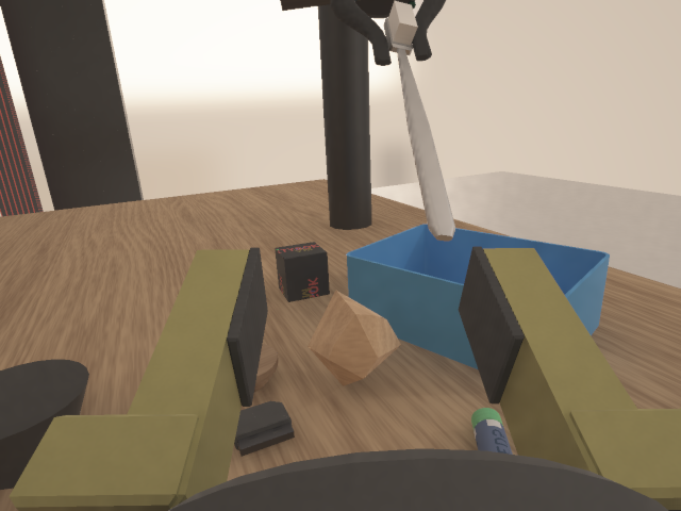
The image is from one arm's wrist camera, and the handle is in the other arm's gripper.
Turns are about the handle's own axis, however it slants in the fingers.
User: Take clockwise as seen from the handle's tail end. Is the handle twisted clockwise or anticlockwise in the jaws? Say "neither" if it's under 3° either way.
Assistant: Anticlockwise

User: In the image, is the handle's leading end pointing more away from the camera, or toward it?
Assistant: Toward

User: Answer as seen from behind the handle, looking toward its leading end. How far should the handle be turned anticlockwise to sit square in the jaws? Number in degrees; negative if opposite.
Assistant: -20.8
